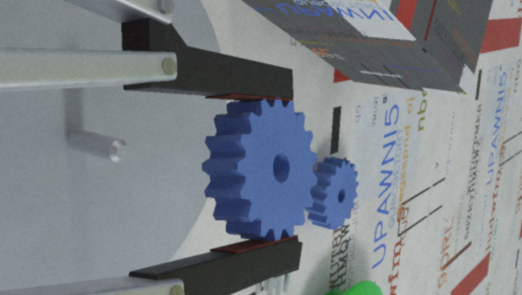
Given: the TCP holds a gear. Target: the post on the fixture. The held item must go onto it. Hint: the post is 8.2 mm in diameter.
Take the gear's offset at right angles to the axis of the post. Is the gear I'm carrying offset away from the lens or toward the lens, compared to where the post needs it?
It's offset away from the lens.

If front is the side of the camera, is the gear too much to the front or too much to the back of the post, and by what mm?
Too much to the back, 14 mm.

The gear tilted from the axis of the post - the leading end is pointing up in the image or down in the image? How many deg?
down, 11.7°

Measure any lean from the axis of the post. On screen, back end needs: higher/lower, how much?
Lower, 11.7°

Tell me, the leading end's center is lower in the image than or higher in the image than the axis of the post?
higher

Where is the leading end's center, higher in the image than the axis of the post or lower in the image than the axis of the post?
higher
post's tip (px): (121, 151)
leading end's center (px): (247, 168)
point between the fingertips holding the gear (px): (283, 167)
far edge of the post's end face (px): (126, 152)
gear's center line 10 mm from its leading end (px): (272, 167)
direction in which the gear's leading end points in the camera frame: [-0.81, 0.04, 0.58]
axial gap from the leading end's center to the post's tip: 44 mm
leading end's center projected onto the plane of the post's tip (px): (152, 144)
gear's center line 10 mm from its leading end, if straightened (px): (272, 174)
